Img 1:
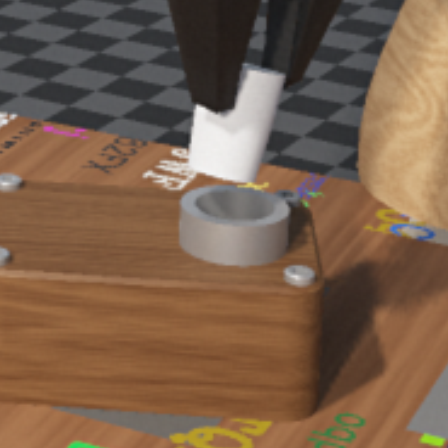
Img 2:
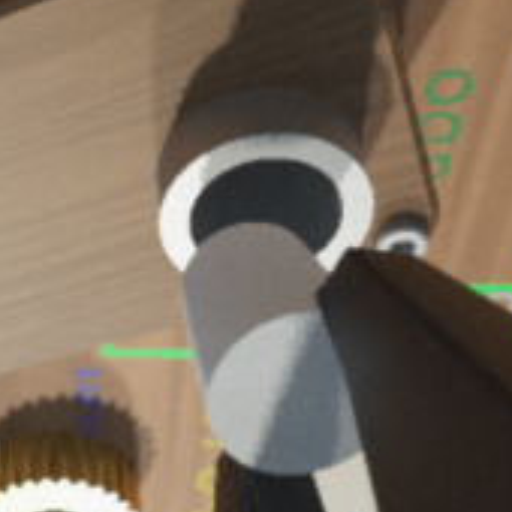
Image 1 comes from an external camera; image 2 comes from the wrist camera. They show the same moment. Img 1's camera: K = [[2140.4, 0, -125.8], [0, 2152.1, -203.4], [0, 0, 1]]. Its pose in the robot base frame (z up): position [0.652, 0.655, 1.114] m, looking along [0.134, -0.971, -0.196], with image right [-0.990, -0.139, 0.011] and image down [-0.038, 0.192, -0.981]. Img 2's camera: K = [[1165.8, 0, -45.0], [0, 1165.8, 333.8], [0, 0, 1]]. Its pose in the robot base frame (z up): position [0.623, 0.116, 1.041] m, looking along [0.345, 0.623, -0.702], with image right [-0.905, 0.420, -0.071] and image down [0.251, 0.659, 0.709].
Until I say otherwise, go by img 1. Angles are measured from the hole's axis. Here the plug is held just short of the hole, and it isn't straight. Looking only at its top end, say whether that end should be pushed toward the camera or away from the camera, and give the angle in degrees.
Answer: Toward the camera, 14°

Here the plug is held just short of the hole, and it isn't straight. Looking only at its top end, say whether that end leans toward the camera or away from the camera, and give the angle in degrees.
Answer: Away from the camera, 14°

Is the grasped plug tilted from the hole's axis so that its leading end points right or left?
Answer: Left

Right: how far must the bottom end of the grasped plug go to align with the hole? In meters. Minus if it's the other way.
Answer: 0.0032

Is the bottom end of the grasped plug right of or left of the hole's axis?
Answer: Left

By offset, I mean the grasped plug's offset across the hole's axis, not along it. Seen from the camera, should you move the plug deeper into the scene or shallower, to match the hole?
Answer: Deeper
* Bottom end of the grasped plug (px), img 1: (221, 173)
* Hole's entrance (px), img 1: (234, 205)
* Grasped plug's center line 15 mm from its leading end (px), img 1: (236, 106)
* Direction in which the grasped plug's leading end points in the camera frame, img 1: [-0.22, 0.97, -0.02]
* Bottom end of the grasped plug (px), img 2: (247, 283)
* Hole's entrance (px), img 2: (264, 219)
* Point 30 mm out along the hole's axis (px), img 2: (301, 419)
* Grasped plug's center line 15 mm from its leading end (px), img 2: (279, 349)
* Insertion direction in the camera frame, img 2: [0.07, -0.71, 0.70]
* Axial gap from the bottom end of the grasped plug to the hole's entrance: 0.0077 m
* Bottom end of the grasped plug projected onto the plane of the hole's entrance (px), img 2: (240, 238)
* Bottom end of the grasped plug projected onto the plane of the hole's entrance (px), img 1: (219, 207)

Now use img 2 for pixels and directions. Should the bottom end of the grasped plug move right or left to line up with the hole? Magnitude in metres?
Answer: 0.0030 m right

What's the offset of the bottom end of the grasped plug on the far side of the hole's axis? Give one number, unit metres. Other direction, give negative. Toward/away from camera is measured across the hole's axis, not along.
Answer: 0.0022
